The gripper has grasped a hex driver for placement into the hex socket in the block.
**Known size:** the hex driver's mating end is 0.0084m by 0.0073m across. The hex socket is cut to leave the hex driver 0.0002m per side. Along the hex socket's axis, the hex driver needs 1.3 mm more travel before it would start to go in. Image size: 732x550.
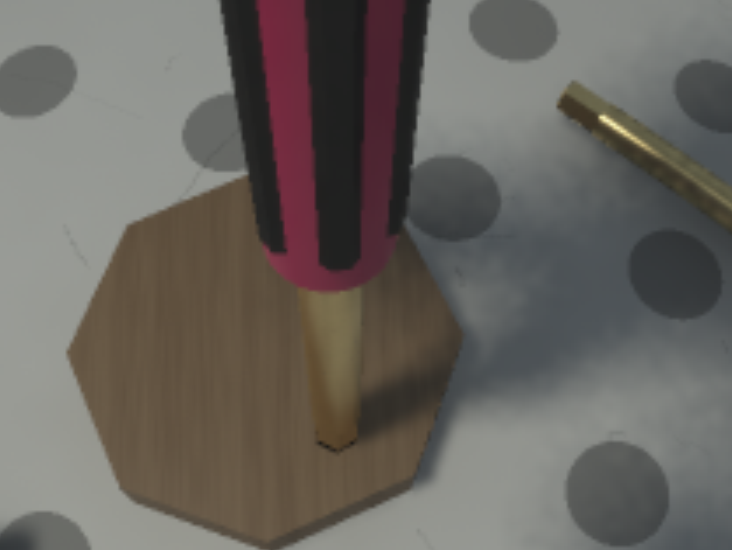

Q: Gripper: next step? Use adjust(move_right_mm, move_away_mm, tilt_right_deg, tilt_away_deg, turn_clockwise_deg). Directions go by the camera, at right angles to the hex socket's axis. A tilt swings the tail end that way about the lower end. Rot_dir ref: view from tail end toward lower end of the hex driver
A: adjust(0.0, 0.0, 0, 0, 0)
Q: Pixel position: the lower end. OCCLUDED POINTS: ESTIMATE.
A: [336, 428]
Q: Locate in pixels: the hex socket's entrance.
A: [336, 430]
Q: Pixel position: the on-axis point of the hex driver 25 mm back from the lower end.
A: [334, 383]
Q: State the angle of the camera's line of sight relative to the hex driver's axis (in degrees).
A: 17°
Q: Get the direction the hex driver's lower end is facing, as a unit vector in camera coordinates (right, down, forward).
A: [-0.02, 0.26, 0.97]
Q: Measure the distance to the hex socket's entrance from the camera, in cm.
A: 18.9 cm
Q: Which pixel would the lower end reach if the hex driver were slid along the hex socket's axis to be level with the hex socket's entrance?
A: [336, 430]
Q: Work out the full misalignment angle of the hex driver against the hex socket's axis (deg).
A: 0°
